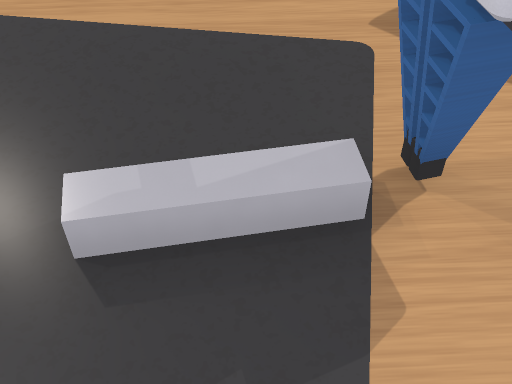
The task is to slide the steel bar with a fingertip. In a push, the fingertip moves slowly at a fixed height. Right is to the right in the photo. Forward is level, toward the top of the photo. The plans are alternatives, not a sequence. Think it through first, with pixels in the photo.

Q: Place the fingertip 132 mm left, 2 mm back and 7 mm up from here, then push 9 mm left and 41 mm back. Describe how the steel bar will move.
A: Center of mass: [217, 196]
Path: [148, 158] to [116, 223]
Looking along the push, its line passes 39 mm right of the center of mass.
Pushing on the right turns it counterclockwise.
Answer: It slides, and turns counterclockwise by about 25° (seen from above).

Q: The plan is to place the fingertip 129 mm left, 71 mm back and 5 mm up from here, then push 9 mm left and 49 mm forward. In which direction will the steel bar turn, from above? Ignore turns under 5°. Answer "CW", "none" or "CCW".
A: Center of mass: [217, 196]
Path: [137, 280] to [133, 192]
Looking along the push, its line passes 38 mm left of the center of mass.
Pushing on the left turns it clockwise.
Answer: CW
